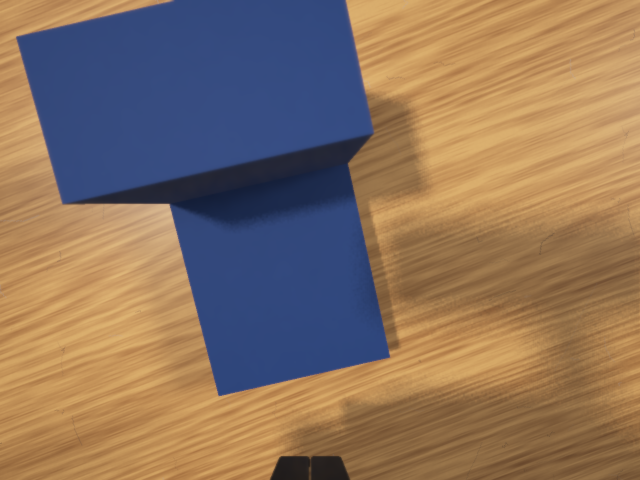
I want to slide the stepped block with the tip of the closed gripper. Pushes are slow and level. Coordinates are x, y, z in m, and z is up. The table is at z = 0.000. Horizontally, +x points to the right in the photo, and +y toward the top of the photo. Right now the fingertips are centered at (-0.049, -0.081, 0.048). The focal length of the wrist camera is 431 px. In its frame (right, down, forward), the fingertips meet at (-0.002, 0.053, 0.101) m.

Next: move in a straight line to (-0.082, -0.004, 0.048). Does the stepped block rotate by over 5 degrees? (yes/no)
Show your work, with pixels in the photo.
The push goes from (310, 467) to (158, 136).
In the photo, it goes mostly up.
The center of mass is at (254, 185). Projected to the push's height, it's at (241, 181).
The push's line passes left of the center of mass.
Pushing up, left of the center of mass, turns it clockwise.
Answer: yes

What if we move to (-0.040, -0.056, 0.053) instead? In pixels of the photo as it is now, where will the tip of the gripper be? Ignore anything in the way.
(351, 373)

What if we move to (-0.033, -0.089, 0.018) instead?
(361, 432)

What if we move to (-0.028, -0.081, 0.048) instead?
(396, 466)

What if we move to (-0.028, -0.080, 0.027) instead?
(382, 418)

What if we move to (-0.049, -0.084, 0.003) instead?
(311, 396)

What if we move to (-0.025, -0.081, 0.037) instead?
(399, 439)
